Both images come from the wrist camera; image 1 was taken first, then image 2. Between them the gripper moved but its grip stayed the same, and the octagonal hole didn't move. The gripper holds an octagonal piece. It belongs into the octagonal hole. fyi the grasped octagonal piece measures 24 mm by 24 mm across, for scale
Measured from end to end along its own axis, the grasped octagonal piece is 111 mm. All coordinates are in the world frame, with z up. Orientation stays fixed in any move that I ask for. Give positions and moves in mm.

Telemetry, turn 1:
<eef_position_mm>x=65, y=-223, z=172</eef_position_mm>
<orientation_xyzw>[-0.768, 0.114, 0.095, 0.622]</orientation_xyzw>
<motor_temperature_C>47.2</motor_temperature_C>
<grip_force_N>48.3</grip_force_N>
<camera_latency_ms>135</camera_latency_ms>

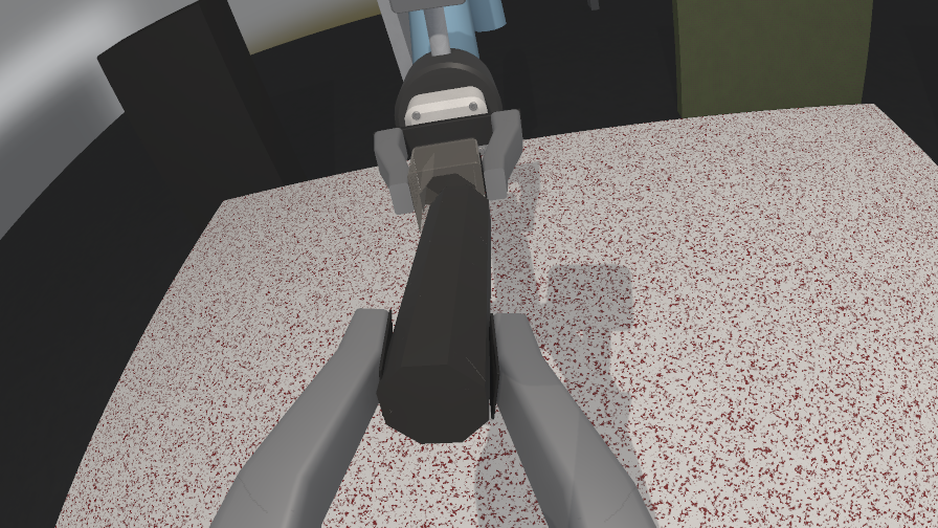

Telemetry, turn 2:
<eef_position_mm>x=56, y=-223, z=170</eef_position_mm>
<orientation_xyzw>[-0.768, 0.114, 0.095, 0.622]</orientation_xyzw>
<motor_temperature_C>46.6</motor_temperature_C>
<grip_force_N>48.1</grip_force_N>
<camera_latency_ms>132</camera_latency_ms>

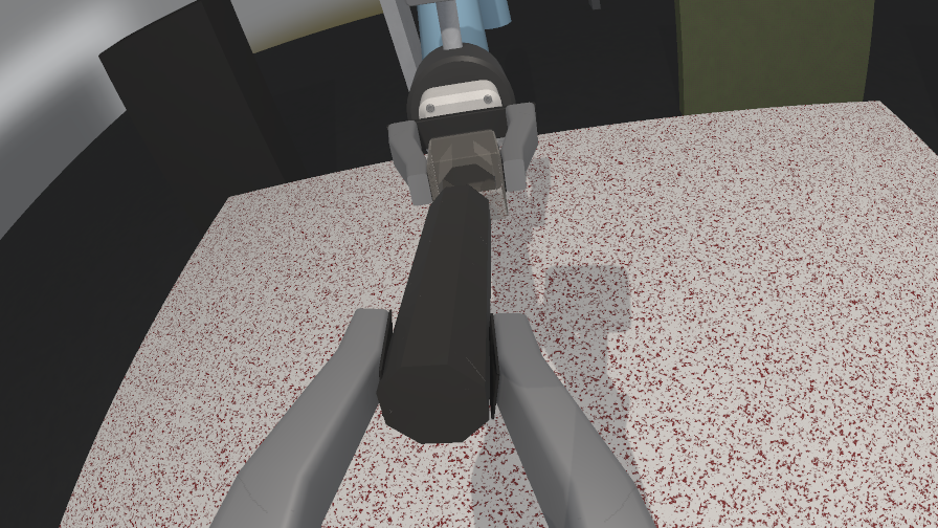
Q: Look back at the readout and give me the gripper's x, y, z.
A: x=56, y=-223, z=170

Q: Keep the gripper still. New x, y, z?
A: x=56, y=-223, z=170
